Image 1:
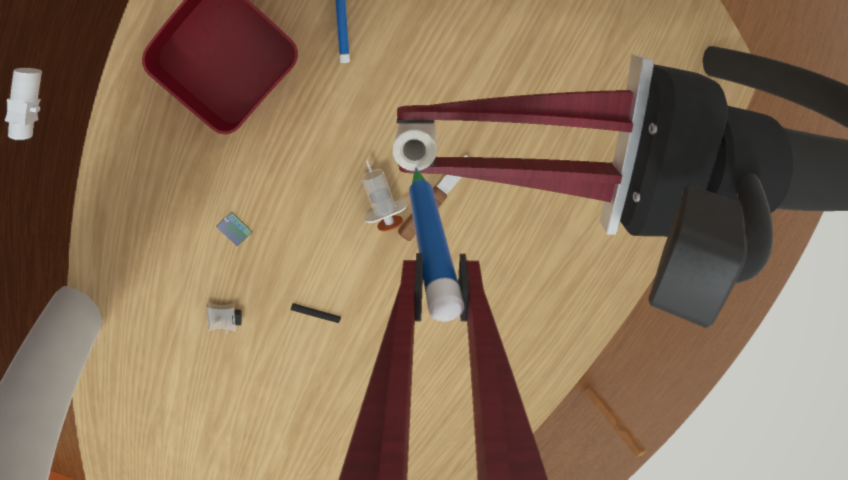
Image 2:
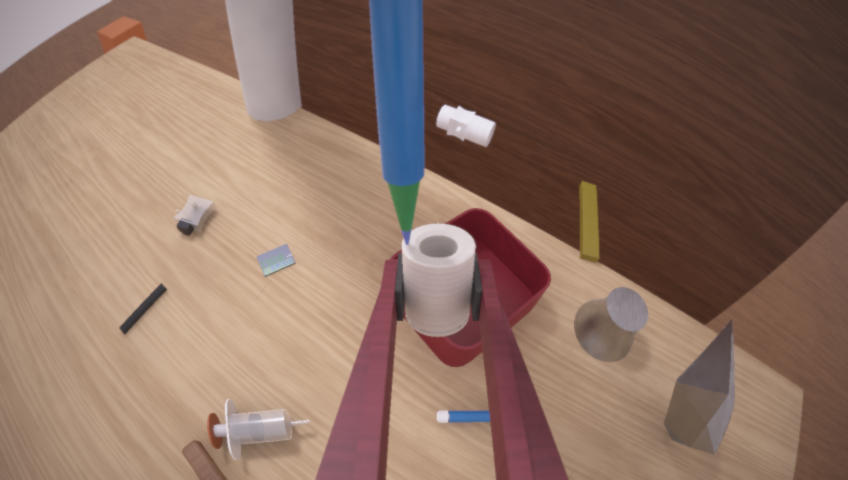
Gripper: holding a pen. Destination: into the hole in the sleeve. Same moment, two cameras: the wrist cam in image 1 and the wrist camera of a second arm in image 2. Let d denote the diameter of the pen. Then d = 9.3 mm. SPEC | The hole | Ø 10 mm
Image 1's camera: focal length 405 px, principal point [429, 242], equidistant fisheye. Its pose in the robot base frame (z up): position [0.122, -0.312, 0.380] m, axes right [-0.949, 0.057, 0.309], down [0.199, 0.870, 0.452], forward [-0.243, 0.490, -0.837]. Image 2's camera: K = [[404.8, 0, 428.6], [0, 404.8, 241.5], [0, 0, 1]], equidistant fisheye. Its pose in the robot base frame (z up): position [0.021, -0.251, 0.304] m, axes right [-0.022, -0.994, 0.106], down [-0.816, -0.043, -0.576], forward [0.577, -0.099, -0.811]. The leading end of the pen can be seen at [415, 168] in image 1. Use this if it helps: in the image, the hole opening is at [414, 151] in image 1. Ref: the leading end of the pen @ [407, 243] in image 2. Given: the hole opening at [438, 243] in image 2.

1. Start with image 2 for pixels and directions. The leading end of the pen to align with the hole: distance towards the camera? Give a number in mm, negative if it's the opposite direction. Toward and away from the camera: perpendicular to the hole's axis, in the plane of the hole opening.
0
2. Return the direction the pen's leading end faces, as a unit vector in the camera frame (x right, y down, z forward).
[0.00, 0.73, 0.69]
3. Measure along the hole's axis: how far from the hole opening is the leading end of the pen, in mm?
0 mm
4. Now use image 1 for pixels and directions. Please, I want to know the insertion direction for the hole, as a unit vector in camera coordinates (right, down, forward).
[0.01, -0.57, 0.82]
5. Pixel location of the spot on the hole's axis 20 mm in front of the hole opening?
[411, 170]
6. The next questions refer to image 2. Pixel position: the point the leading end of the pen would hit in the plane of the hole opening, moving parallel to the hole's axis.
[407, 244]
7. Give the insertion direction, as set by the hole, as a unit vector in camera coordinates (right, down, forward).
[0.00, 0.81, 0.59]
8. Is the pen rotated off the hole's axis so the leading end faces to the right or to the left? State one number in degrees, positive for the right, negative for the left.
0
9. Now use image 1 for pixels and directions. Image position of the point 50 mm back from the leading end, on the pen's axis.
[429, 232]
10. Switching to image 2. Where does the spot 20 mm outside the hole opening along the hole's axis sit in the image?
[439, 171]
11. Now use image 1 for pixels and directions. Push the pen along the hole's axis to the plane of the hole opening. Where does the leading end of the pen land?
[415, 168]
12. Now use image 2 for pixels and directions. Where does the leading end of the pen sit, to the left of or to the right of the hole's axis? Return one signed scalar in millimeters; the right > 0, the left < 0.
-8
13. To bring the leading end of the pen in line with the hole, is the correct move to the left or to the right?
Right
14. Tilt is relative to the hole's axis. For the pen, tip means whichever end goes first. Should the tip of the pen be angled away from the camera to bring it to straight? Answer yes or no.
no
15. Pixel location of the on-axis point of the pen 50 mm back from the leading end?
[397, 44]
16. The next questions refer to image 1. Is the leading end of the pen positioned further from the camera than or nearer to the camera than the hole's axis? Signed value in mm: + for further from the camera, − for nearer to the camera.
8
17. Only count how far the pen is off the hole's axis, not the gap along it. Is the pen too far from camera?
Yes
